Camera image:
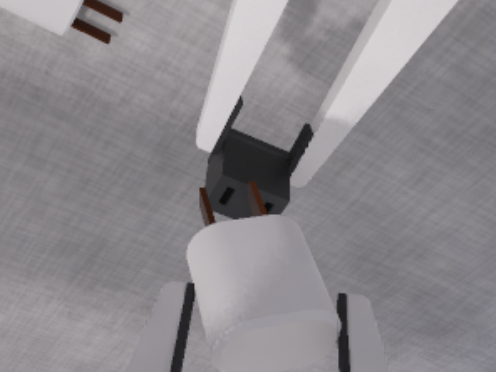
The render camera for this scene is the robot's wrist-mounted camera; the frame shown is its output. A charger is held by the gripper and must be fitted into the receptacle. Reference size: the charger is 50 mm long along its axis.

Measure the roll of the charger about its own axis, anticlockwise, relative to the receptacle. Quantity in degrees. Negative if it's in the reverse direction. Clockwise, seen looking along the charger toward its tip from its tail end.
24
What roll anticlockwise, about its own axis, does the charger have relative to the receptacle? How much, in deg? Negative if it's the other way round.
24
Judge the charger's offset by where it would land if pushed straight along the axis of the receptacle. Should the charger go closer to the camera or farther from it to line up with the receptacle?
Farther
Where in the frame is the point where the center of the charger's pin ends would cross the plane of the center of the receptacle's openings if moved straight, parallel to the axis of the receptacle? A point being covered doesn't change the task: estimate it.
x=231, y=140
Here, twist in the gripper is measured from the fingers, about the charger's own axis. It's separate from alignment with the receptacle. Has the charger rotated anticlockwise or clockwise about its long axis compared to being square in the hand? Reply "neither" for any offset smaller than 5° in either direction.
neither
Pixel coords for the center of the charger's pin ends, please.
x=226, y=193
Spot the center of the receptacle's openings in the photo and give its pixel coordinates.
x=245, y=204
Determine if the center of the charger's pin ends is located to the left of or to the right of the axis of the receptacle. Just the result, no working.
Left
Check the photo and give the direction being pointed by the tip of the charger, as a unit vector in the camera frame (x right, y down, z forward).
[-0.25, -0.64, 0.73]
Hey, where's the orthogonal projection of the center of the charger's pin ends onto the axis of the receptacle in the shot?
x=243, y=258
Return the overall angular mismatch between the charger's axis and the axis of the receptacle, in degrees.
15°
